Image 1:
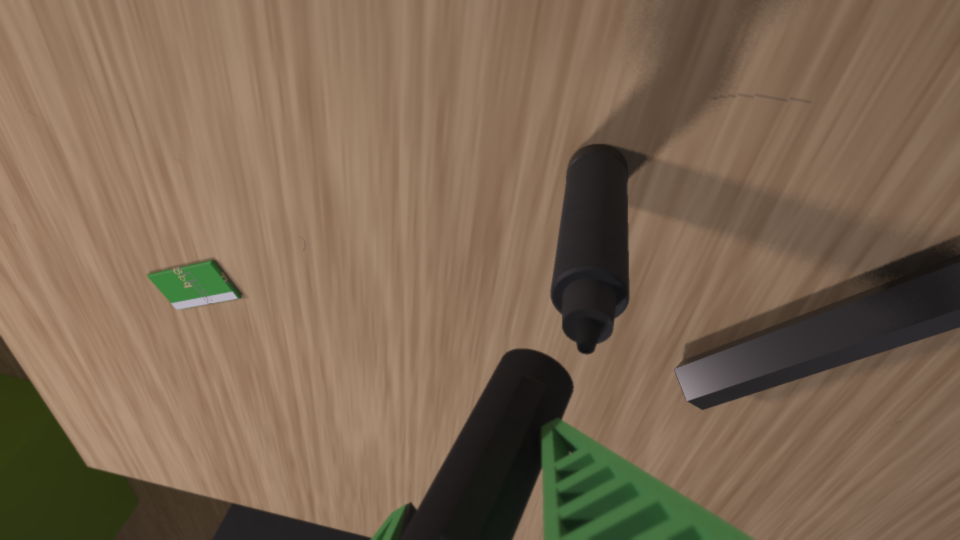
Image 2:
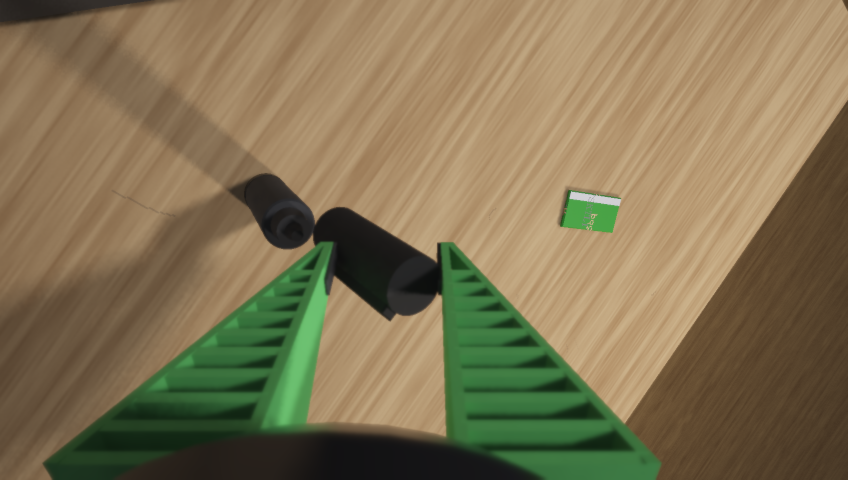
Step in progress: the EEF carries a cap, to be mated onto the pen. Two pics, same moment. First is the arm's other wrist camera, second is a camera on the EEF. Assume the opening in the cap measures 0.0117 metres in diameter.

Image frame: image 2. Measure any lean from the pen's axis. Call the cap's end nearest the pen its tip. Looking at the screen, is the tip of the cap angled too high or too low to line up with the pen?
Too high
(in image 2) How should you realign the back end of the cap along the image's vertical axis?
Tilt it up
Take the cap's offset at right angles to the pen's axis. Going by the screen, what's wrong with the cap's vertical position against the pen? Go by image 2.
It's high
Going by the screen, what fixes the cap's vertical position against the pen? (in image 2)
Bring it lower
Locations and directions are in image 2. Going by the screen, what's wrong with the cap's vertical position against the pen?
It's high
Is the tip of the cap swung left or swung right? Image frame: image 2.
It's swung left.
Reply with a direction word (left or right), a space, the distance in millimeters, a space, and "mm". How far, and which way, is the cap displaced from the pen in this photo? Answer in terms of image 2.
right 10 mm
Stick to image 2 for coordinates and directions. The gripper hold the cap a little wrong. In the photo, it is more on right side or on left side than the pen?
Right side
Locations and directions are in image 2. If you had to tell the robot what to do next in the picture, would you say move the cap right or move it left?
I'd say move it left.
